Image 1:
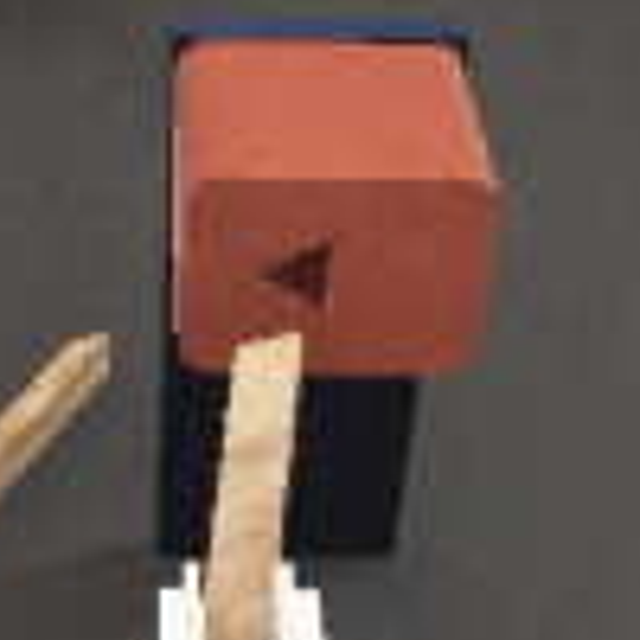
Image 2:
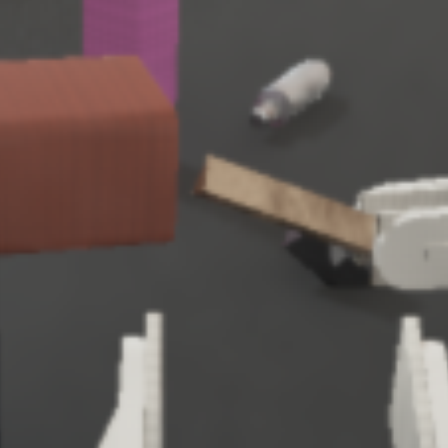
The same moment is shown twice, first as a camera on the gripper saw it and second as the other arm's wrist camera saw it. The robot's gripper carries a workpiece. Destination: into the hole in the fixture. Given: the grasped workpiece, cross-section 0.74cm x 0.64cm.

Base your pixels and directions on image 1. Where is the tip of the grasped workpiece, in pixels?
(279,351)
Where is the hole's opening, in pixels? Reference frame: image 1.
(305,277)
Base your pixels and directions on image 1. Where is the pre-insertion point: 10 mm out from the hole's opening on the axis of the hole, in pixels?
(312,333)
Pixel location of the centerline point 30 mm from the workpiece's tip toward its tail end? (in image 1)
(247,618)
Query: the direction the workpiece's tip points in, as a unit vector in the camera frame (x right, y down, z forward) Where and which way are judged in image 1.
[0.13, -0.90, 0.41]
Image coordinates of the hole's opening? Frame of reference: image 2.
(157,152)
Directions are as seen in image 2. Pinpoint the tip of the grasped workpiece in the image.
(201,179)
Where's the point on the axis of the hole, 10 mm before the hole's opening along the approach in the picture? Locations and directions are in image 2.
(216,148)
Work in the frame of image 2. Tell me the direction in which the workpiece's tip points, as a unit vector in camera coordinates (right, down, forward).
[-0.91, -0.29, -0.28]
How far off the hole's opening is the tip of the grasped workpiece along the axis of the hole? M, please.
0.0069 m
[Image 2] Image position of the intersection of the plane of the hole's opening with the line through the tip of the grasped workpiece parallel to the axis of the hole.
(160,182)
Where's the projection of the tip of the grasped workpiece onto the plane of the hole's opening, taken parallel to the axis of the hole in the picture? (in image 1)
(274,312)
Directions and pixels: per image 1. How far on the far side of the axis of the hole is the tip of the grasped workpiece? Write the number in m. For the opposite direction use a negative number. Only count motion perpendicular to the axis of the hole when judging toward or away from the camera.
0.0037
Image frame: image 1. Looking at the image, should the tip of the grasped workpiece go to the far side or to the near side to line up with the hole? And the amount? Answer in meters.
Near side, 0.0037 m
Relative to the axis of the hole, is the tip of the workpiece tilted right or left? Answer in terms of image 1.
Right
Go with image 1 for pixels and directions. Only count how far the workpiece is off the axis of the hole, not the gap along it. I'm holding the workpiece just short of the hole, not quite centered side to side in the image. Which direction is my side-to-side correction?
Rightward.
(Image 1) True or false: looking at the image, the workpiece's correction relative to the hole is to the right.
True
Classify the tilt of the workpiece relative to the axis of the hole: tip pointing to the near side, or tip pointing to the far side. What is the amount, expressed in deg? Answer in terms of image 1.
Near side, 20°
